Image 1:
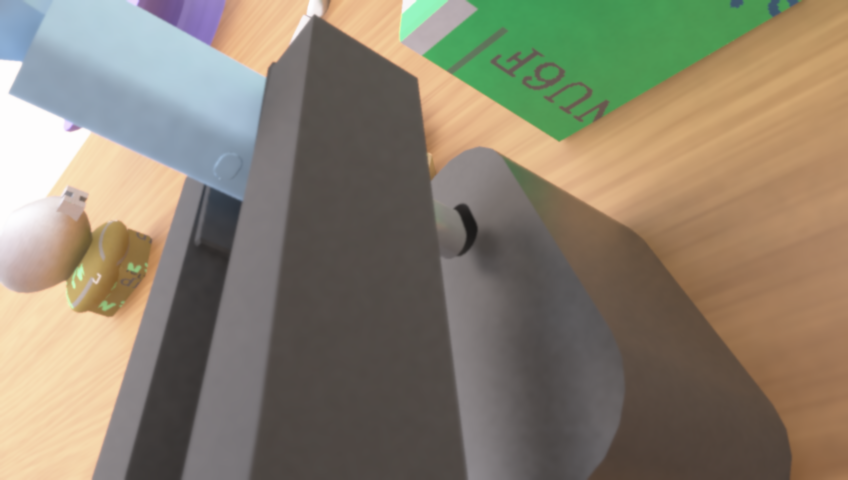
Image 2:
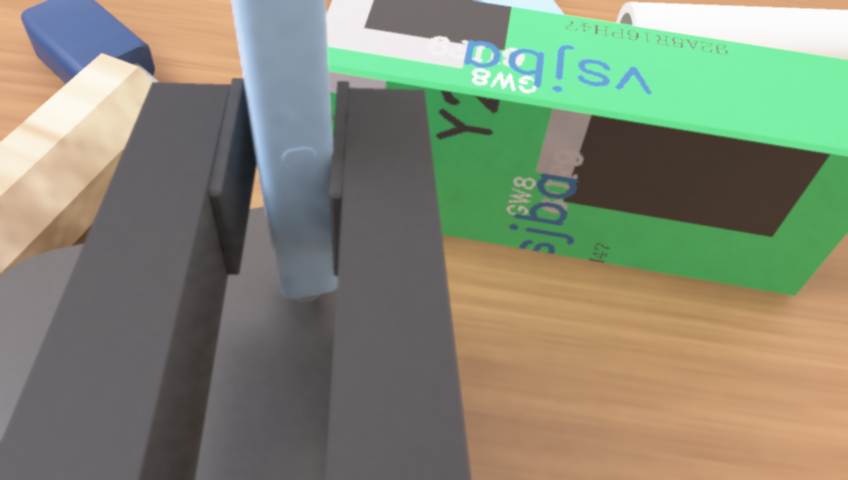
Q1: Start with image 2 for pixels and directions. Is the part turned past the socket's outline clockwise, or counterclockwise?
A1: clockwise

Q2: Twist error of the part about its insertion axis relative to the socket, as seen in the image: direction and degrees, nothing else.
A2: clockwise 3°

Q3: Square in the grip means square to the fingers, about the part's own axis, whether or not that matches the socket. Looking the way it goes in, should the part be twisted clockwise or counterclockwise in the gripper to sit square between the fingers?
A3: It should be twisted clockwise in the gripper.

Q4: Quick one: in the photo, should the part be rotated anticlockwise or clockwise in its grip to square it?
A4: It should be rotated clockwise in its grip.

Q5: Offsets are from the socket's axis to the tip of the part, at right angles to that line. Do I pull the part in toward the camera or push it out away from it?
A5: Push it out away from the camera, 2.7 mm.

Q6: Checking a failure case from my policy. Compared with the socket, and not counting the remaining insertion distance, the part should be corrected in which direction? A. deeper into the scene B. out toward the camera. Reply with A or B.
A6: A

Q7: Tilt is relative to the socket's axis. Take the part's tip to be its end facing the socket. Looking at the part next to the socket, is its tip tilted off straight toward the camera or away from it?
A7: Its tip is tilted off toward the camera.

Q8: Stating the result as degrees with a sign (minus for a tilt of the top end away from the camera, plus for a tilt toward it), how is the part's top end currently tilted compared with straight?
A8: -2°

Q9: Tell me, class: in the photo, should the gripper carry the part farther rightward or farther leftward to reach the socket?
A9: It should carry it farther leftward.

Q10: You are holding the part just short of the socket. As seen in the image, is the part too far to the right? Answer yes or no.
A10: Yes

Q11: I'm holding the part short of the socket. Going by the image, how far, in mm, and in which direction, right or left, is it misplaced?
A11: 0.7 mm, right
